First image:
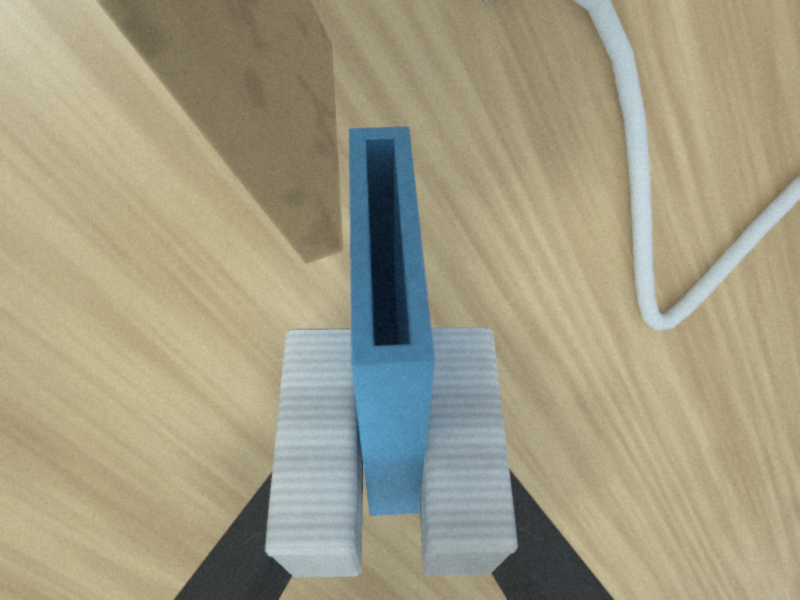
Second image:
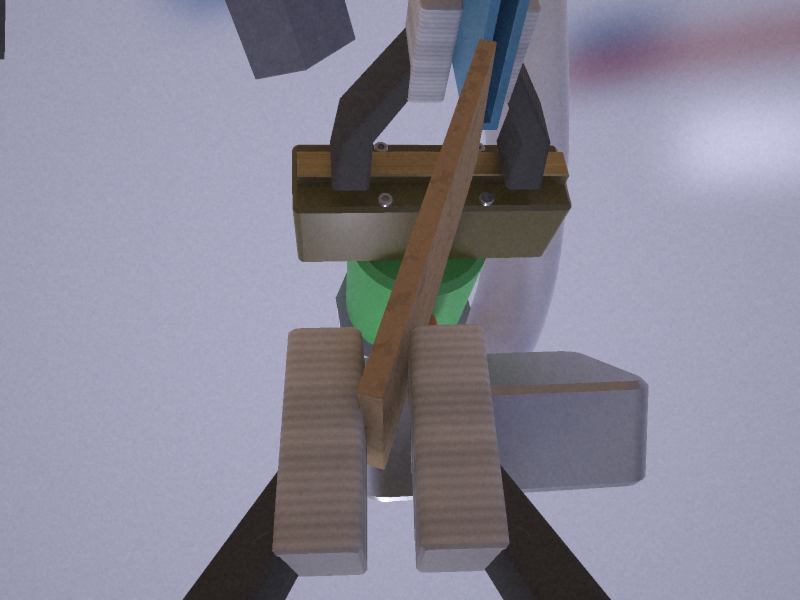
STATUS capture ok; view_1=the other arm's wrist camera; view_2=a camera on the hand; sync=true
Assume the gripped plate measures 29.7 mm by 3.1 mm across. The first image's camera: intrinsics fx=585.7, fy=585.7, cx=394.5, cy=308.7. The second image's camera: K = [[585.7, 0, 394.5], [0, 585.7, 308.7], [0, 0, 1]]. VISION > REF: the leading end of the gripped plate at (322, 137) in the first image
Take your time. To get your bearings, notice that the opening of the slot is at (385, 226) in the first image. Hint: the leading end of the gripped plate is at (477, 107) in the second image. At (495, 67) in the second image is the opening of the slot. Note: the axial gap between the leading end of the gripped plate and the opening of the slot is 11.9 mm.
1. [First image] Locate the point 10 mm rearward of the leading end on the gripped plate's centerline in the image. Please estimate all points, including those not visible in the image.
(263, 39)

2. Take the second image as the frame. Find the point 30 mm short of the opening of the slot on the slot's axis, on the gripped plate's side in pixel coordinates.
(522, 174)

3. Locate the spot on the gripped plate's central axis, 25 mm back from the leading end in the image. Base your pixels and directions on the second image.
(448, 198)

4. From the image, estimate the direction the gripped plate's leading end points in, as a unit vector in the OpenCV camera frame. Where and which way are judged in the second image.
[0.28, -0.82, 0.50]

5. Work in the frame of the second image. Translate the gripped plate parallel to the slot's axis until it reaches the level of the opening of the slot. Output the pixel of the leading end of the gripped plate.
(469, 68)

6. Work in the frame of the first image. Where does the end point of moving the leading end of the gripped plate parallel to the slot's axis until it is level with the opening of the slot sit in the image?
(333, 229)

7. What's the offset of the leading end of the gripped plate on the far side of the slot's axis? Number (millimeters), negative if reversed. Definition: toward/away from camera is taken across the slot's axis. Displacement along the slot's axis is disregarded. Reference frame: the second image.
-1.9

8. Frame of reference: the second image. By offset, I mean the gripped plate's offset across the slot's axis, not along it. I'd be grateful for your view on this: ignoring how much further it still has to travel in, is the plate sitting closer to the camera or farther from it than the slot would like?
closer

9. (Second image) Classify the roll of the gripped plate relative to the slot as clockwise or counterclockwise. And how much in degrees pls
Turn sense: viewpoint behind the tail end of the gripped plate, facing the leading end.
2.4° counterclockwise

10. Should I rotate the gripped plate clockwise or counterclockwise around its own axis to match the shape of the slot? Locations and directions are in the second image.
Clockwise

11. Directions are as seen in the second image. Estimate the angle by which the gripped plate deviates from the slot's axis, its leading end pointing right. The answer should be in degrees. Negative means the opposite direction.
19.4

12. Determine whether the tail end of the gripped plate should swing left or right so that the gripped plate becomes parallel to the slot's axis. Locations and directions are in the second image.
Right

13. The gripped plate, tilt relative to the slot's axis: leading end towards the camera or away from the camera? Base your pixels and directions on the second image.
Away

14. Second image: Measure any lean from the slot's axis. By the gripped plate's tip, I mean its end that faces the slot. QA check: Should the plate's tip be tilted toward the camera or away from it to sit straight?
The tip should be tilted 7.8° toward the camera.

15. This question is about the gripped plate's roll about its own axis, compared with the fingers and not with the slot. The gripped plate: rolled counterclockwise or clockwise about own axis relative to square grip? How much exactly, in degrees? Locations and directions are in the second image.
0.2° clockwise
